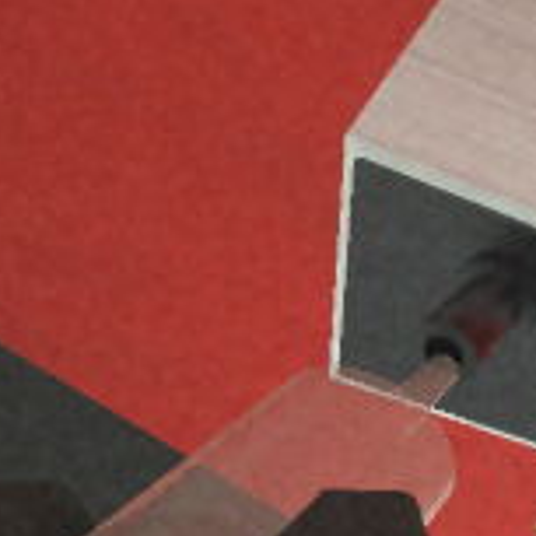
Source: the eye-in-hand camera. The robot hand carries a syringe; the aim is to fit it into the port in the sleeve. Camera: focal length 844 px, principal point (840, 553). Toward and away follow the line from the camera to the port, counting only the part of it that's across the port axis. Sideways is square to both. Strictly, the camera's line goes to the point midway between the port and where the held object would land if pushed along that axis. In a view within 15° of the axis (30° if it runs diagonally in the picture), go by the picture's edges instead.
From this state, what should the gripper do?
Swing the syringe's rear end 4 deg closer to the camera, pivoting on its tip. Shift the syringe 1.3 mm left and 1.3 mm closer to the camera. Then push it straight in.
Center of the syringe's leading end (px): (445, 367)
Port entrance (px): (443, 354)
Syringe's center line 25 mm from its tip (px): (347, 466)
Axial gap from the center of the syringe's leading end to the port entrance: 0.3 mm
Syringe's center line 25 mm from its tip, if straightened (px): (358, 460)
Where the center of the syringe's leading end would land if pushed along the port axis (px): (446, 367)
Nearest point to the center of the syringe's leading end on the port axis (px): (442, 354)
